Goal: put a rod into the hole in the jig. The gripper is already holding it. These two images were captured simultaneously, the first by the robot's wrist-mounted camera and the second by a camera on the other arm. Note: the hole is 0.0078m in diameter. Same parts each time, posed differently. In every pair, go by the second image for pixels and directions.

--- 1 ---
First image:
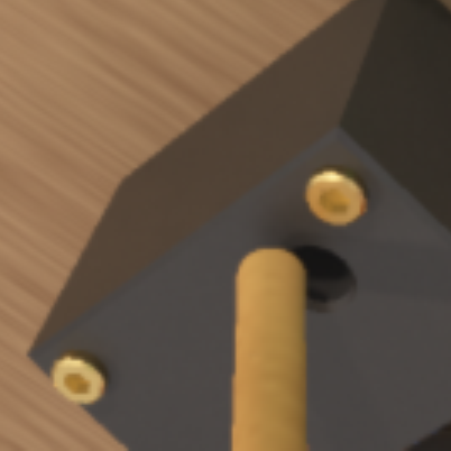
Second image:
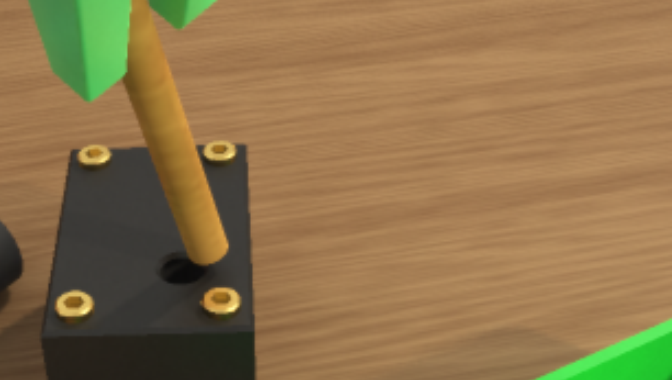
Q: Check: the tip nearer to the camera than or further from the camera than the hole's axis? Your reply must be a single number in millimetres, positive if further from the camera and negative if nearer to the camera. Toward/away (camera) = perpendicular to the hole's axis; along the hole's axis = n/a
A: 1.2
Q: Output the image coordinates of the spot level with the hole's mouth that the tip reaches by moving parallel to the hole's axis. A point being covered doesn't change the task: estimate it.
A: (209, 262)

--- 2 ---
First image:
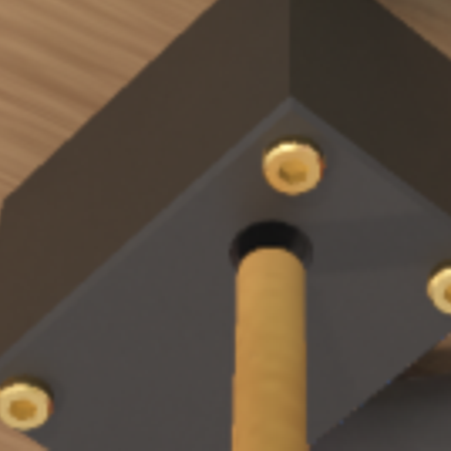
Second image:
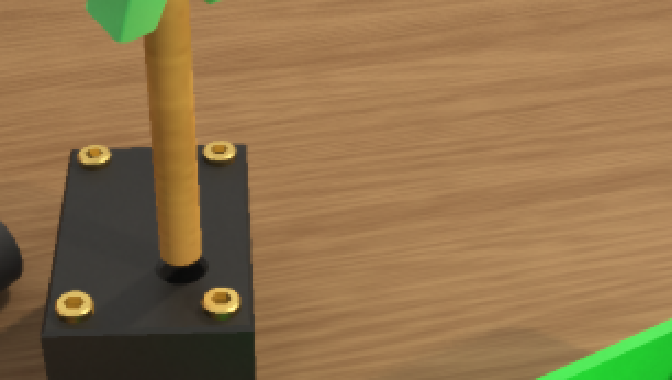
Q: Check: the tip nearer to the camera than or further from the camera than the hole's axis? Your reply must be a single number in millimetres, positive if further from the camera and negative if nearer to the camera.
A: 0.0
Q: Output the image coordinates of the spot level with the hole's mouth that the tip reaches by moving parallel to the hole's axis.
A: (181, 267)

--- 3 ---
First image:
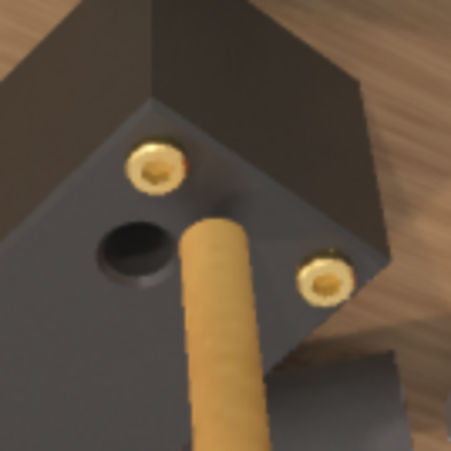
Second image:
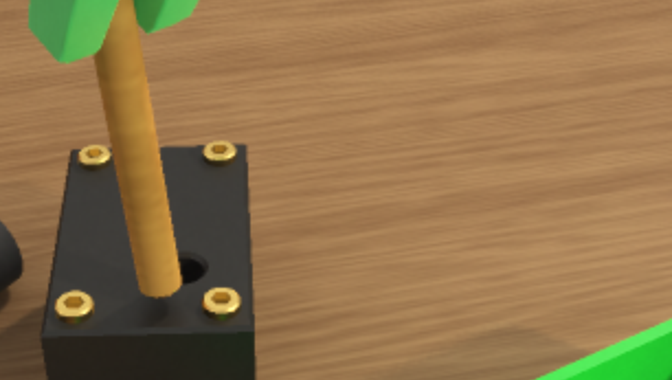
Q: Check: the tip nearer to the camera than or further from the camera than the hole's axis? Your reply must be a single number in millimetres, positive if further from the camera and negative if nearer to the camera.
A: -8.5
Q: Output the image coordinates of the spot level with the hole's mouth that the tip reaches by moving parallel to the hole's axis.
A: (162, 299)

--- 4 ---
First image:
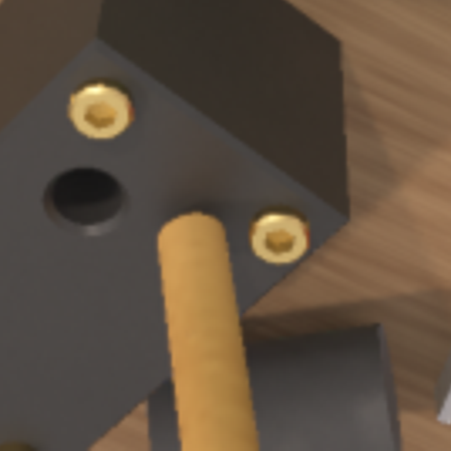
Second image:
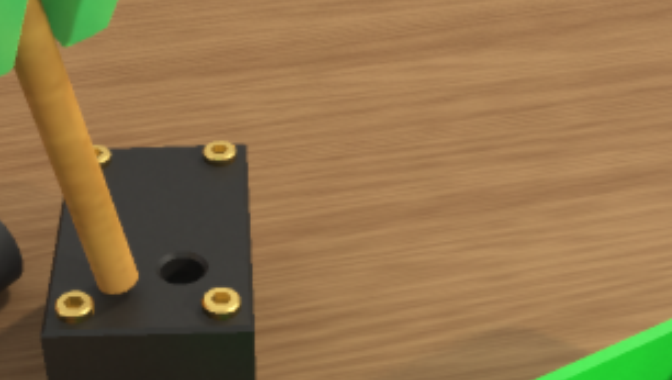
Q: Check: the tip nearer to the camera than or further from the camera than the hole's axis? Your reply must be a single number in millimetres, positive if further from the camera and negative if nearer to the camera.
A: -4.0
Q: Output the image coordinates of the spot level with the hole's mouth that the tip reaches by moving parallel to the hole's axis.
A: (119, 286)

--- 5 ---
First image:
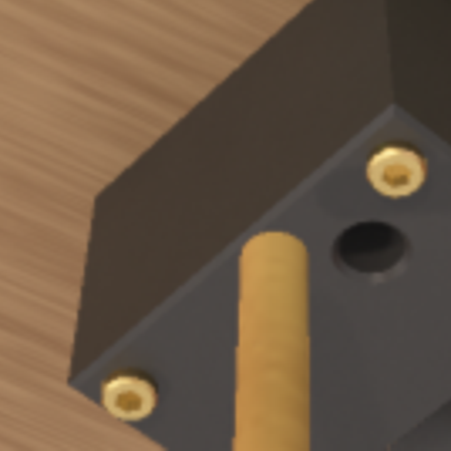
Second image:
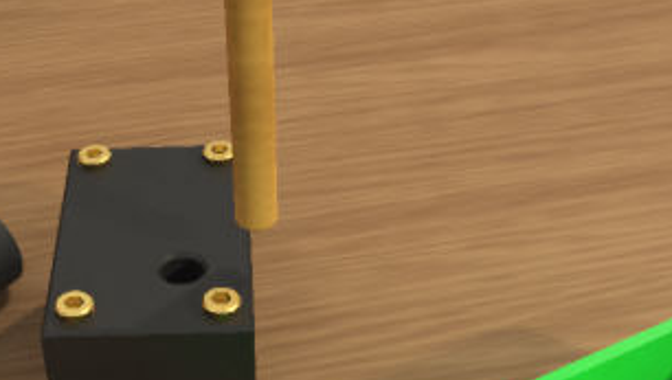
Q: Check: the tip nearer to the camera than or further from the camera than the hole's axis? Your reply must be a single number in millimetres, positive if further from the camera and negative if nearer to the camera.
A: 1.7
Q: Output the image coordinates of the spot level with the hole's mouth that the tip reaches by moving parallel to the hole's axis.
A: (257, 258)

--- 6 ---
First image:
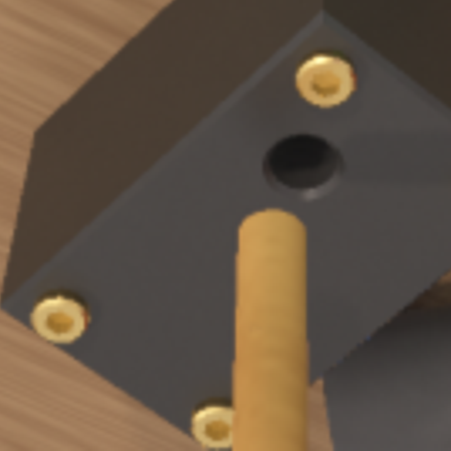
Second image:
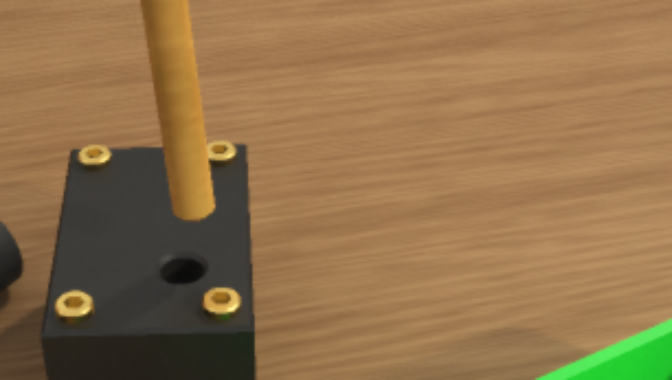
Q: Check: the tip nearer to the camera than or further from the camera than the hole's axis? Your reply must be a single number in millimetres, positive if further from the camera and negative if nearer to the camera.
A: 2.1
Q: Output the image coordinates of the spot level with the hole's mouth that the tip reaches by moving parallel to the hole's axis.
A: (196, 259)
